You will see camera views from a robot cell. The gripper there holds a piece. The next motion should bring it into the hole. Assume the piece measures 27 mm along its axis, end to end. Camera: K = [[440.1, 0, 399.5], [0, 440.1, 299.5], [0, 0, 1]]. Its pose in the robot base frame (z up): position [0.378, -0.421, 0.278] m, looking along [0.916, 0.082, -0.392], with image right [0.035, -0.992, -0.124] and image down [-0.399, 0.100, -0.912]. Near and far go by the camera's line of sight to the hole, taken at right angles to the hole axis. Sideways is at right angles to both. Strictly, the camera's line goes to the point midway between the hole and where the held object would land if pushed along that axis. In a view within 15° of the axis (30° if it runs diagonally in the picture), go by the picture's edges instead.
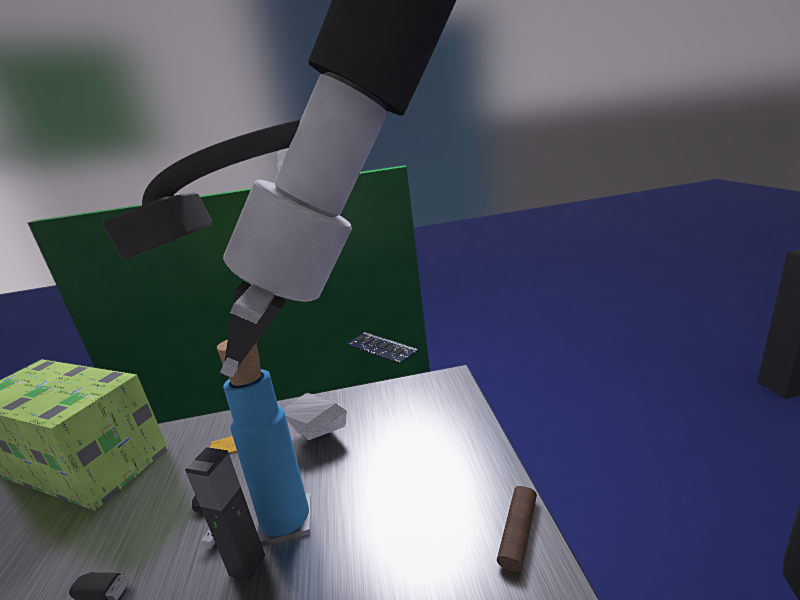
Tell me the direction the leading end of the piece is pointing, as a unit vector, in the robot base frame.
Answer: [-0.10, -0.03, -0.99]

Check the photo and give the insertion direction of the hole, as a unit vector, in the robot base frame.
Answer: [-0.10, -0.02, -0.99]
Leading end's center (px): [246, 378]
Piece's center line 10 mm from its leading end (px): [242, 365]
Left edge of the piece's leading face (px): [231, 382]
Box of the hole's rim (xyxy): [228, 371, 264, 388]
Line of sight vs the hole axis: 67°
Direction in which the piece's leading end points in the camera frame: [0.15, 0.94, 0.30]
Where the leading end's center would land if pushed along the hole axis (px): [246, 379]
